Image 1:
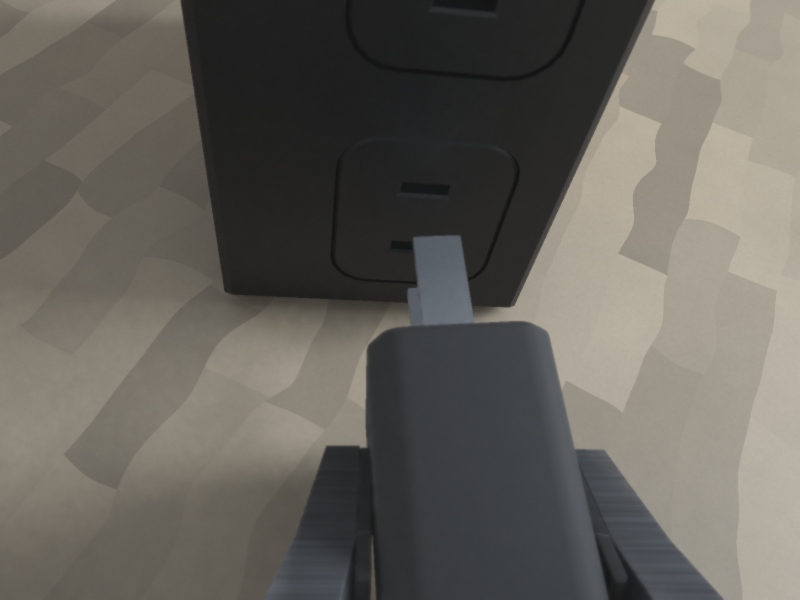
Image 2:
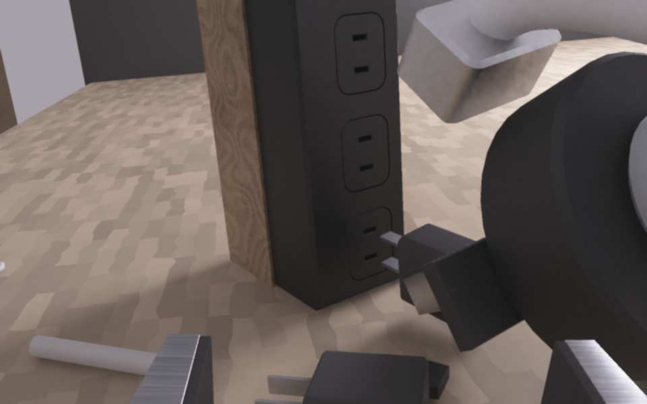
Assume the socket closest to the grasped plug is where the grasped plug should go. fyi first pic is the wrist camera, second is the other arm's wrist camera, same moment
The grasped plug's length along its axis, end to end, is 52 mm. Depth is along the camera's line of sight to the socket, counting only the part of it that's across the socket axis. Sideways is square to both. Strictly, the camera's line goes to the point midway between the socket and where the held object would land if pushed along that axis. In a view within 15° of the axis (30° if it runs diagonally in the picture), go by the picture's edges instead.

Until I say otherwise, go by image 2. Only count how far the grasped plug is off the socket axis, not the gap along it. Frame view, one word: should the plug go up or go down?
down
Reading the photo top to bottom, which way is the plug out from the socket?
Toward the top
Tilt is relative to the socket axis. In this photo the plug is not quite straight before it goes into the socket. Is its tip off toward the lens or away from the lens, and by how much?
Toward the lens, 5°
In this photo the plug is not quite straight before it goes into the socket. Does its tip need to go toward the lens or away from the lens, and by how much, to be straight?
Away from the lens, 5°
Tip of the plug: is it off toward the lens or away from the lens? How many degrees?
Toward the lens, 5°
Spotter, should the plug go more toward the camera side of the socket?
Yes
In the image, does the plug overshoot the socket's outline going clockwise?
No.
